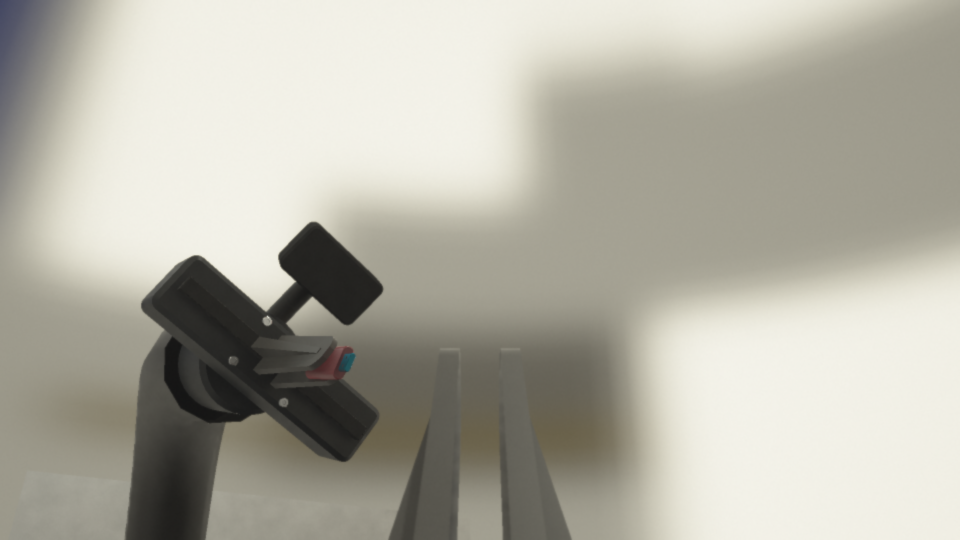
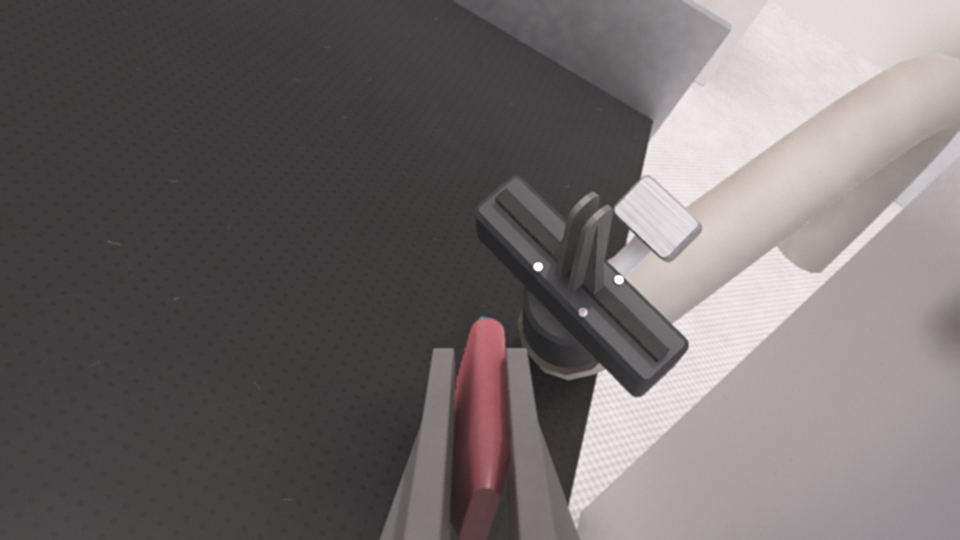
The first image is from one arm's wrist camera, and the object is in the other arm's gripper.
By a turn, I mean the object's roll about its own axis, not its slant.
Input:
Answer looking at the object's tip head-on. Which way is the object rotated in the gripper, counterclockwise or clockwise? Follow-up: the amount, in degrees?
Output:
15 degrees counterclockwise
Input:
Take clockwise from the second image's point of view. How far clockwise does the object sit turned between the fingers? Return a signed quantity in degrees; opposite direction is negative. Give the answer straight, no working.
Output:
15
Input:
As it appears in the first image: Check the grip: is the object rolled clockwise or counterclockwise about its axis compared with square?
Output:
counterclockwise
